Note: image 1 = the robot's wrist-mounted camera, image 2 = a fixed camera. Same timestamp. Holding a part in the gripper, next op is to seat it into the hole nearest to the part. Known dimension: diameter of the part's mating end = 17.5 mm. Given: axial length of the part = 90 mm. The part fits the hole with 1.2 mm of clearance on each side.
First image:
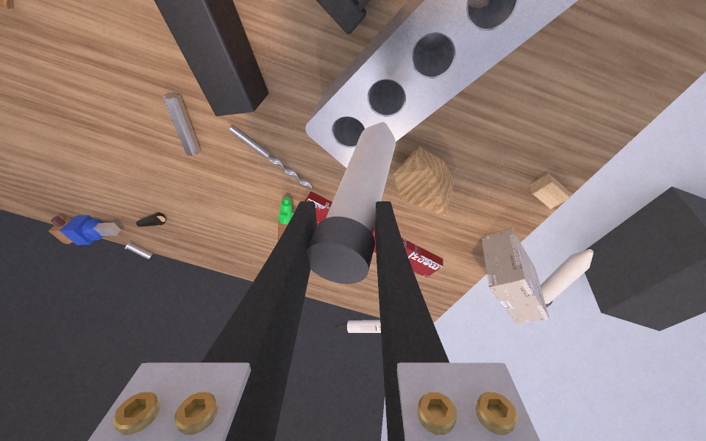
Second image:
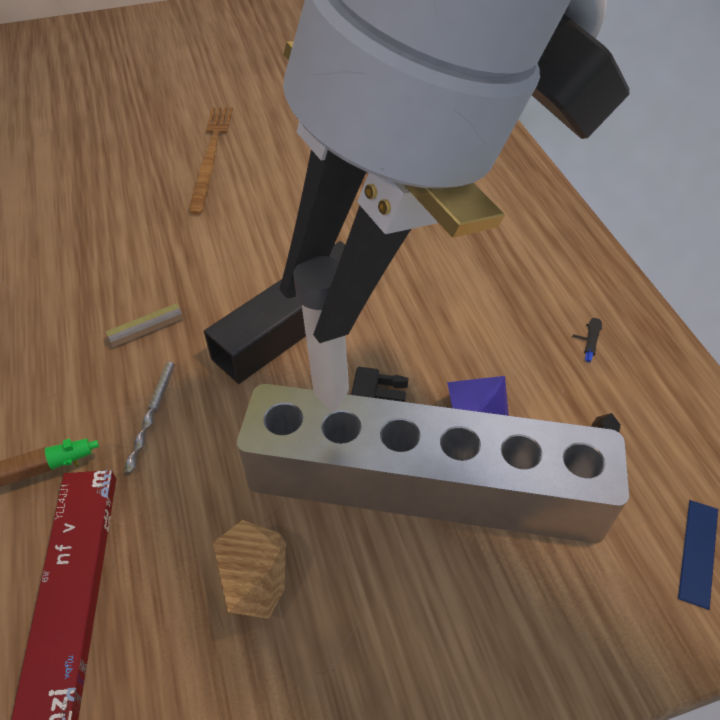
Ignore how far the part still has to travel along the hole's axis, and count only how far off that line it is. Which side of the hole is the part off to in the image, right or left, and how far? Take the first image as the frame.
Right, 1.1 mm
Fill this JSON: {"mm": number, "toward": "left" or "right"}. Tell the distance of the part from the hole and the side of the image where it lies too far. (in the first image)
{"mm": 1.1, "toward": "right"}
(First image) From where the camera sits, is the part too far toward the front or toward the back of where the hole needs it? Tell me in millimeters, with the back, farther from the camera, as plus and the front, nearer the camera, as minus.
+4.5 mm
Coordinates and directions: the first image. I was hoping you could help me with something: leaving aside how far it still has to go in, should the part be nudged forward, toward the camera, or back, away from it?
forward
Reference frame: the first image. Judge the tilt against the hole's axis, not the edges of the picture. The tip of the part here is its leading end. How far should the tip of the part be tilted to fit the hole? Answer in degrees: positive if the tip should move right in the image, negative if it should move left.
-4°
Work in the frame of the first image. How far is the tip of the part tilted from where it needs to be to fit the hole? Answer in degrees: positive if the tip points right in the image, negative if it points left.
+4°
